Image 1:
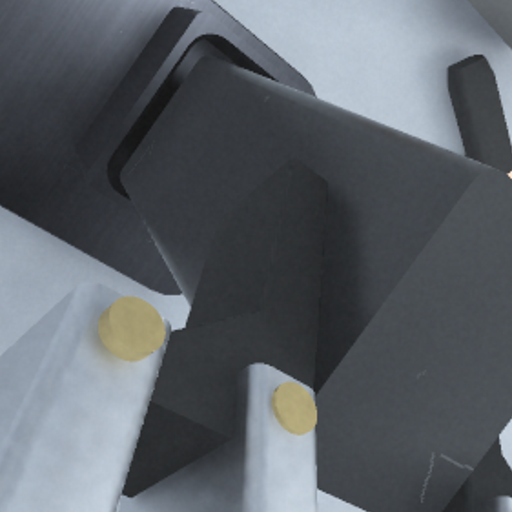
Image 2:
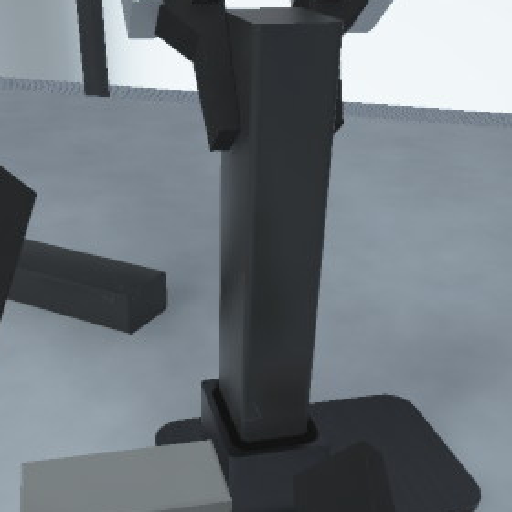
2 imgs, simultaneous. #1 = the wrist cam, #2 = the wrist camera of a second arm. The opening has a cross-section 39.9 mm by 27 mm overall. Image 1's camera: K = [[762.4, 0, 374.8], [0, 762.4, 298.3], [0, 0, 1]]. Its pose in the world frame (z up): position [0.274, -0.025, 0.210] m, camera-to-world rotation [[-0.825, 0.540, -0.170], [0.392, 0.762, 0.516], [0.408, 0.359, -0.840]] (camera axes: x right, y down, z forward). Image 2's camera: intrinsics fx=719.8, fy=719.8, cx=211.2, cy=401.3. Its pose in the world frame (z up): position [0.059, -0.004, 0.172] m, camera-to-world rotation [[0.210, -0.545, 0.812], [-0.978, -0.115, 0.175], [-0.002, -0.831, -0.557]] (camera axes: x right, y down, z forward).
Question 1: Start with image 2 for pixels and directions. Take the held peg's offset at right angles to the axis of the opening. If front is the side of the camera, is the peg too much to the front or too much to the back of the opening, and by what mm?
Too much to the back, 1.3 mm.
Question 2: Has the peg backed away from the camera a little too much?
Yes
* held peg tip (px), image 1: (200, 144)
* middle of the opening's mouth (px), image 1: (204, 139)
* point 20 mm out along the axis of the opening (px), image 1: (225, 157)
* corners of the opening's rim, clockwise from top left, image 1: (206, 28), (299, 103), (202, 240), (102, 177)
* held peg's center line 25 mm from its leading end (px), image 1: (227, 167)
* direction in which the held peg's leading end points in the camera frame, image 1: [-0.41, -0.36, 0.84]
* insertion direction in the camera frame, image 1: [-0.41, -0.36, 0.84]
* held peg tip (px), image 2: (261, 407)
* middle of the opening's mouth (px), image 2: (262, 410)
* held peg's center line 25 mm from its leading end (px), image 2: (264, 342)
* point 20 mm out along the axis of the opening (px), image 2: (264, 358)
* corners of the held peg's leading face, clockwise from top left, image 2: (217, 384), (277, 377), (309, 433), (242, 442)
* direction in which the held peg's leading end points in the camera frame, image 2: [0.00, 0.83, 0.56]
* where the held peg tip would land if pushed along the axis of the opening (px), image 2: (261, 408)
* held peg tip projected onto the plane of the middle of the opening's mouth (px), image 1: (200, 144)
